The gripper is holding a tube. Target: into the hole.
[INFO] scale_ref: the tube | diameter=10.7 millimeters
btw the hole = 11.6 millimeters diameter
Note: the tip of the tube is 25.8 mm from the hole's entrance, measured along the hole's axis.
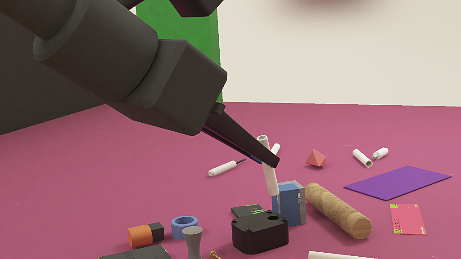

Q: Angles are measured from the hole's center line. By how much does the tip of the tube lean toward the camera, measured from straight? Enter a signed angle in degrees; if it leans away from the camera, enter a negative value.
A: -12°
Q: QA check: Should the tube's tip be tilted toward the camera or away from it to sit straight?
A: The tip should be tilted 12° toward the camera.
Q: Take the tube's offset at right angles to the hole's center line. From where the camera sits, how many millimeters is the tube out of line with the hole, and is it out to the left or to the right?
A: 2.1 mm, to the right
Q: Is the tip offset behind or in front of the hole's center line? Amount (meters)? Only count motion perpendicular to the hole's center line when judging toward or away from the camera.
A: Can't tell exactly from this view: probably between 0.0070 m in front and 0.0050 m behind. I'd look again from closer, or from another side.
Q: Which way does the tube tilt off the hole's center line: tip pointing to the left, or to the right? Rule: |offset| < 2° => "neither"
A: Right
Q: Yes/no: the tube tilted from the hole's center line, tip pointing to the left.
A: No
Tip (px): (274, 192)
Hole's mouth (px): (273, 218)
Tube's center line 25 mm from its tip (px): (269, 171)
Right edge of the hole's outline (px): (278, 217)
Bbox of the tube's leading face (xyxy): [268, 190, 279, 195]
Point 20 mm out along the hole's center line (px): (272, 199)
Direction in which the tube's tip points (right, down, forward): [0.22, 0.89, 0.41]
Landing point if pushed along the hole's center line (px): (275, 216)
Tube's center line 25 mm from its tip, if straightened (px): (273, 169)
